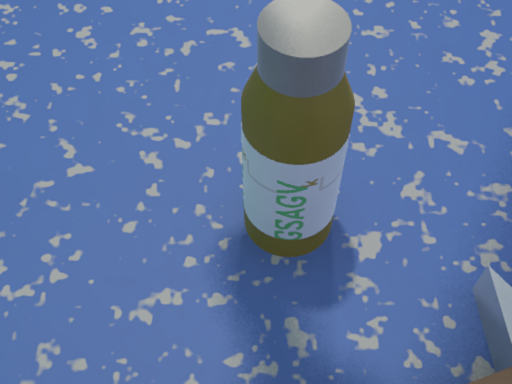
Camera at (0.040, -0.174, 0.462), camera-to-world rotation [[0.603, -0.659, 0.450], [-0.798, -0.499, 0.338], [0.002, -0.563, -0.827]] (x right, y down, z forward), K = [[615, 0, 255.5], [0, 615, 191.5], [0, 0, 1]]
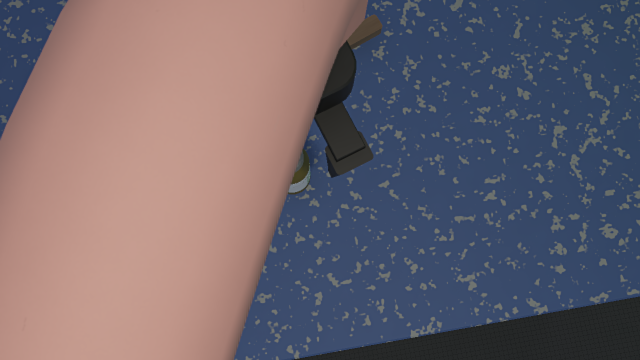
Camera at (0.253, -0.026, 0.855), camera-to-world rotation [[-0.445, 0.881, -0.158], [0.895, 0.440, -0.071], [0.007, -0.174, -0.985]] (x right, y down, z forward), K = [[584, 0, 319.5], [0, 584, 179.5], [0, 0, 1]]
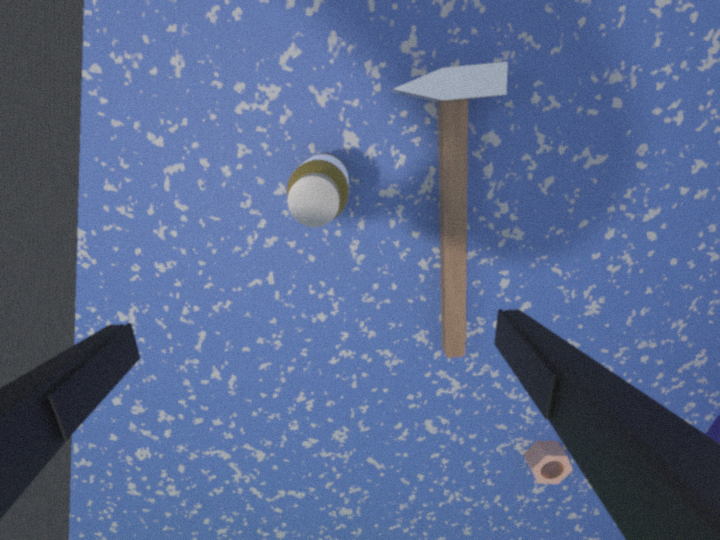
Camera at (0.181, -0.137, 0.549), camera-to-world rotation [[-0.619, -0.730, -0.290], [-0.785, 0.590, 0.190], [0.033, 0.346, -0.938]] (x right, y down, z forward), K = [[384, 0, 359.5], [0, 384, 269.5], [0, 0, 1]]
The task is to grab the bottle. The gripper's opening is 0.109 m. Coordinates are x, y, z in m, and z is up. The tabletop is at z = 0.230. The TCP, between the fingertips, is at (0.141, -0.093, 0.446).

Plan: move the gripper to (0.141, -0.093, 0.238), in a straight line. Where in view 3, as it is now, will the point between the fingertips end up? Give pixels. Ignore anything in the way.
(335, 205)

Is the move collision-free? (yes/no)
no

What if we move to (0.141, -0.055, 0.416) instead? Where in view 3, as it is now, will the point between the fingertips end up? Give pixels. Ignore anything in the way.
(249, 349)

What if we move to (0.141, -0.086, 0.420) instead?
(307, 310)

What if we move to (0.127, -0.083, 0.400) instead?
(327, 315)

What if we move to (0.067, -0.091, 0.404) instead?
(423, 400)

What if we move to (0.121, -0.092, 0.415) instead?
(354, 331)

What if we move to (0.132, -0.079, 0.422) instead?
(308, 339)

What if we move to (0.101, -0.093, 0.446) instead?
(395, 414)

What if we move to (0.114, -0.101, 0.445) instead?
(391, 375)
